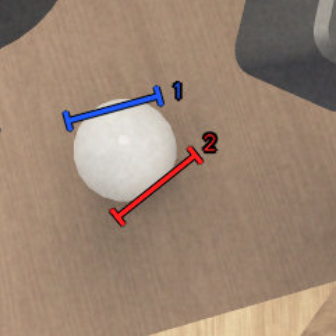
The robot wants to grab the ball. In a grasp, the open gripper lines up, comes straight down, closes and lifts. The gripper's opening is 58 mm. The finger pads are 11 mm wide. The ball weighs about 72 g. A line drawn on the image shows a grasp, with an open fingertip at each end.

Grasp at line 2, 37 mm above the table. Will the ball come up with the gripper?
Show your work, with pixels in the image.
Open fingertips: [117, 217] and [195, 155]
Way in: clear.
The fingers overlap it by 13 mm from their tips.
They meet a corner or a slope.
That's too steep for friction to hold.
Answer: No
